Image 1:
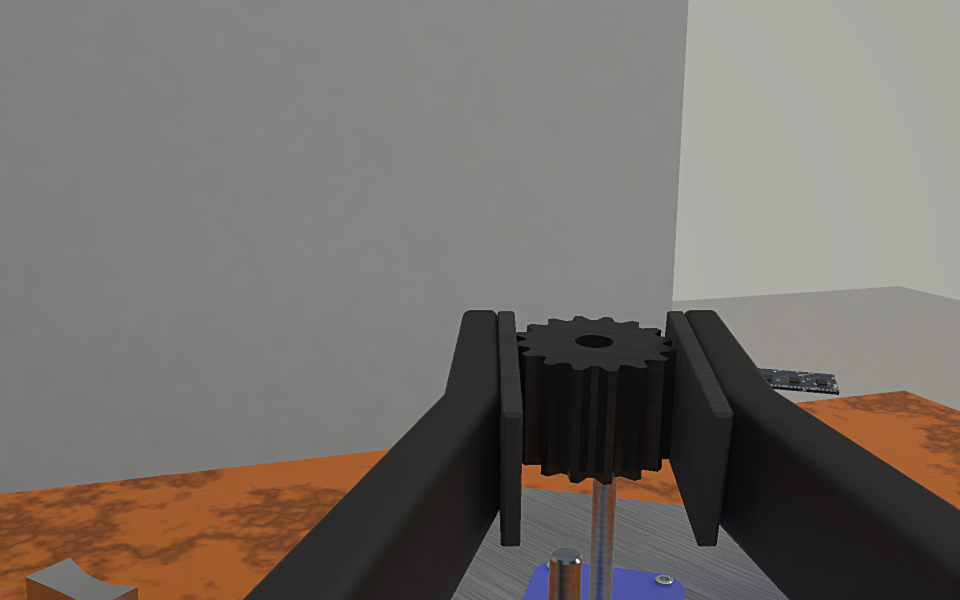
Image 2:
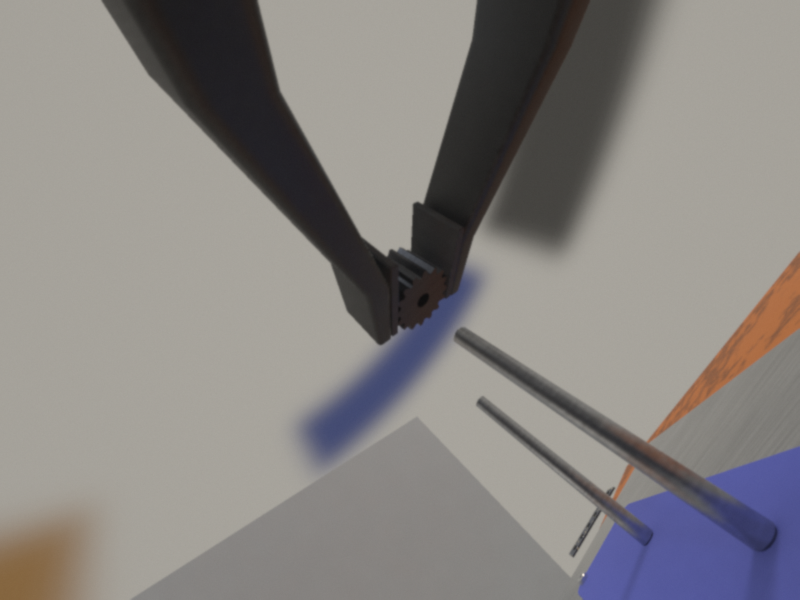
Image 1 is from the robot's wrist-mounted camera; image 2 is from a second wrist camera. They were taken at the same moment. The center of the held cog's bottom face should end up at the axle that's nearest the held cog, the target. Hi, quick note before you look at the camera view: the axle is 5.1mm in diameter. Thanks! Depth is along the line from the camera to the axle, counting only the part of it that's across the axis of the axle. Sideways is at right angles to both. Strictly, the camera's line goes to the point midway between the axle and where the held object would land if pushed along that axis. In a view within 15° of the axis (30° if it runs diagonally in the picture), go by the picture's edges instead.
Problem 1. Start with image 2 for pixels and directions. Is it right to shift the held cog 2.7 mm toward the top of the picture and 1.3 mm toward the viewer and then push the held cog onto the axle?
No. That move goes the wrong way. Swing the held cog's back end 3° toward the bottom of the picture and 5° away from the viewer, pivoting on its leading end. Shift the held cog 2.7 mm toward the bottom of the picture and 1.3 mm toward the viewer. Then slide it straight on.
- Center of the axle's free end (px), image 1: (566, 554)
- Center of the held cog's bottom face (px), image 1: (590, 446)
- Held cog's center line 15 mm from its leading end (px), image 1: (593, 351)
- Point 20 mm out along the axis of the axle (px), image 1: (570, 429)
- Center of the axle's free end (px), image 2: (458, 333)
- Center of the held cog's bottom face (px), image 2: (423, 300)
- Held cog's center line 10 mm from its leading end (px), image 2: (403, 285)
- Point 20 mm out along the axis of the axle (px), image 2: (411, 302)
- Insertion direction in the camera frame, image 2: [0.64, 0.42, -0.65]
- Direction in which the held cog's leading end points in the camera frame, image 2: [0.65, 0.49, -0.58]
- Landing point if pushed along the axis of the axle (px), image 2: (465, 327)
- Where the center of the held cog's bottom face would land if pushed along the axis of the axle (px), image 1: (586, 556)
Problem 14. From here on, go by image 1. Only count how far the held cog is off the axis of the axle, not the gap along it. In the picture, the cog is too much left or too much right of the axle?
Too much right
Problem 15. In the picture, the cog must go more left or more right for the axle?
More left
